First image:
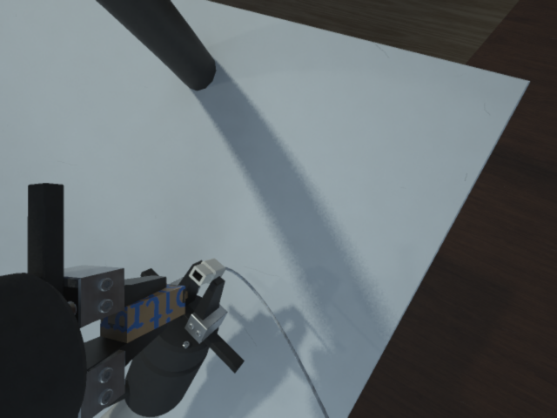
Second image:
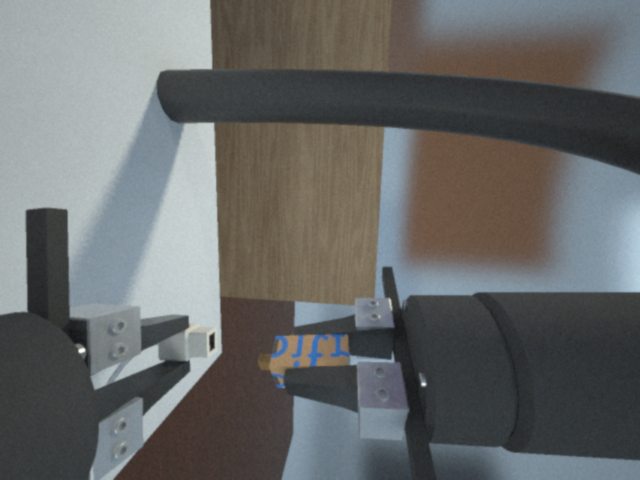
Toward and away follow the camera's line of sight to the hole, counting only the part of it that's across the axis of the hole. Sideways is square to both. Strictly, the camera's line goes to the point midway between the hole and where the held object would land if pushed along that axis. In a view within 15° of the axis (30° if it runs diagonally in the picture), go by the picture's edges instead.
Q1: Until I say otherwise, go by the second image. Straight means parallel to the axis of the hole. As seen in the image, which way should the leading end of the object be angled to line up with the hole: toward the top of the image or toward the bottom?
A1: top
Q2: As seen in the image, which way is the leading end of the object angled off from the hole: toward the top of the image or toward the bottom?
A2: bottom
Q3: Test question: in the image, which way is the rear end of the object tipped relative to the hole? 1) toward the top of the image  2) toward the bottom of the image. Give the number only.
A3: 1
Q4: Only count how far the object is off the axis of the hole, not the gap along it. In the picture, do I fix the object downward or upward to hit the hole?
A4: Fix it upward in the picture.
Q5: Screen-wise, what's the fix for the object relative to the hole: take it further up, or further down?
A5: Take it further up on the screen.
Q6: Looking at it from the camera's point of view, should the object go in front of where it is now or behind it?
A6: front
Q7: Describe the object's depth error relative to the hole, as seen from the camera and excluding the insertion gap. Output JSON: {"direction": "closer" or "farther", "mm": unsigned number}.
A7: {"direction": "farther", "mm": 4}
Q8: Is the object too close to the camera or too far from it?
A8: Too far
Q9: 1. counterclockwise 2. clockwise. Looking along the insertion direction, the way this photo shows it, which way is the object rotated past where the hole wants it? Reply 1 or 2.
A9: 1
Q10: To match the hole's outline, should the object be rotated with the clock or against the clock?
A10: with
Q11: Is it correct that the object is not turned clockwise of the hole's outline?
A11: Yes
